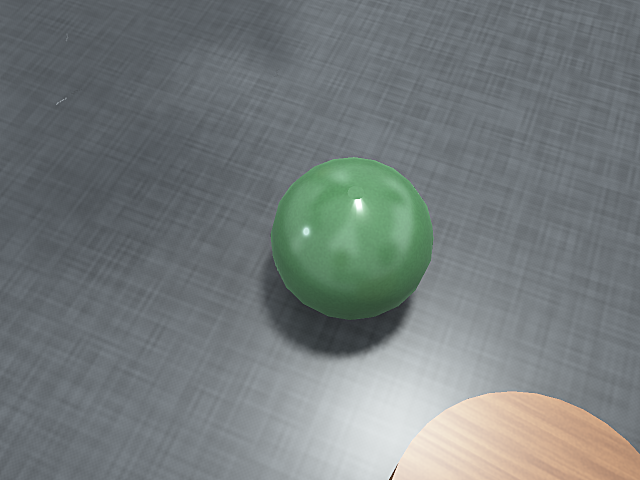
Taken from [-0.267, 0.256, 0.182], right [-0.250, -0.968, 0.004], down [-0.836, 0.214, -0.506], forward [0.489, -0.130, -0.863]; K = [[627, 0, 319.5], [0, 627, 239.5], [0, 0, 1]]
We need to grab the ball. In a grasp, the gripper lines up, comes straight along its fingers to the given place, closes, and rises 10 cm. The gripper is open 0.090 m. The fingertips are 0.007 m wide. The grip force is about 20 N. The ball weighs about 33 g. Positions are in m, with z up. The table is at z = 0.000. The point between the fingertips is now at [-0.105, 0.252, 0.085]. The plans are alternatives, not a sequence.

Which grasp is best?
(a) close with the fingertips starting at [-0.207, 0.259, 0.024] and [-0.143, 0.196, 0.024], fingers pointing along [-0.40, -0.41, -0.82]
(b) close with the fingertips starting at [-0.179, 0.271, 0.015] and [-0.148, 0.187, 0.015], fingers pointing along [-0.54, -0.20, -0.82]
(a)

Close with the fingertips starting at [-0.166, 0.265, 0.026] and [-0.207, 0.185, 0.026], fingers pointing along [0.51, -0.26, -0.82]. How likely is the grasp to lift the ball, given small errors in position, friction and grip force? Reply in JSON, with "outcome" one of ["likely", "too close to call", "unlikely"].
{"outcome": "likely"}

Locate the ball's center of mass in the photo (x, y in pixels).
[351, 238]

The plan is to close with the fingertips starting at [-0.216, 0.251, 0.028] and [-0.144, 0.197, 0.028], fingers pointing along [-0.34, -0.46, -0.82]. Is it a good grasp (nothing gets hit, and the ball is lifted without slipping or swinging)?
Yes
